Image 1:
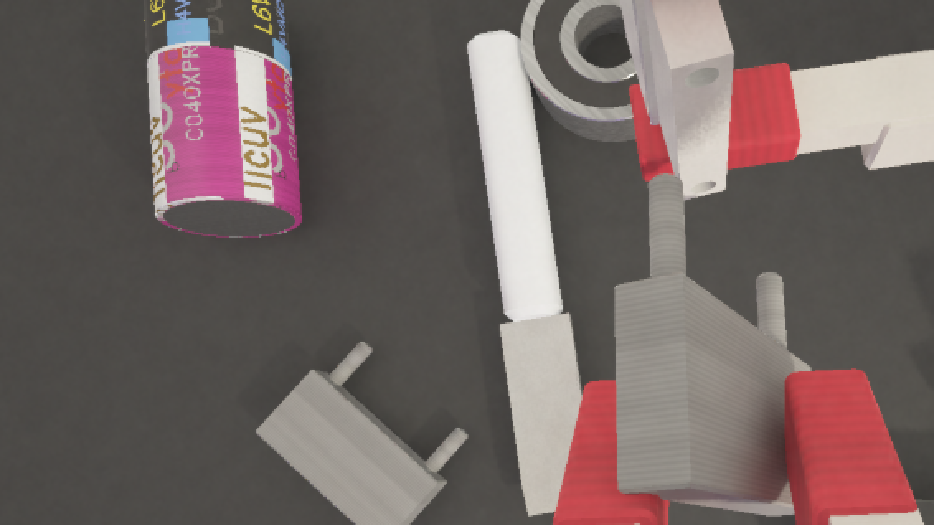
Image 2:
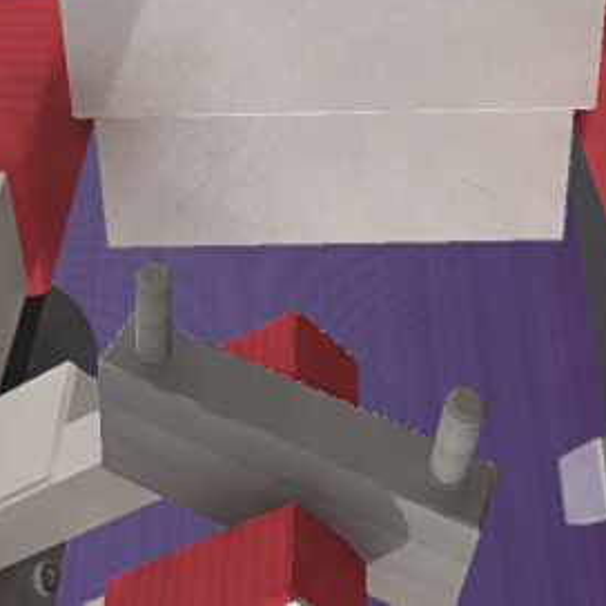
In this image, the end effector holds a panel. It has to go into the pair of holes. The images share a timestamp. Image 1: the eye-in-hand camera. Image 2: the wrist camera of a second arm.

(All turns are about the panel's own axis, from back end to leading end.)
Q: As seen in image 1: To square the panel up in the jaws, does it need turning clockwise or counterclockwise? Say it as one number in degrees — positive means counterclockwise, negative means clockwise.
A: -22.8

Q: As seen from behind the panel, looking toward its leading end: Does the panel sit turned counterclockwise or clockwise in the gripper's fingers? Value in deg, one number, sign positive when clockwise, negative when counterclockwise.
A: -22.8

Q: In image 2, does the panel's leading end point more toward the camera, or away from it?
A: toward

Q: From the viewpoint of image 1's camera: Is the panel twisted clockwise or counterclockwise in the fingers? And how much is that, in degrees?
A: counterclockwise, 22.8 deg

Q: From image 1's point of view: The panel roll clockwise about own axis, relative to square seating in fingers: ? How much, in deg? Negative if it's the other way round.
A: -22.8
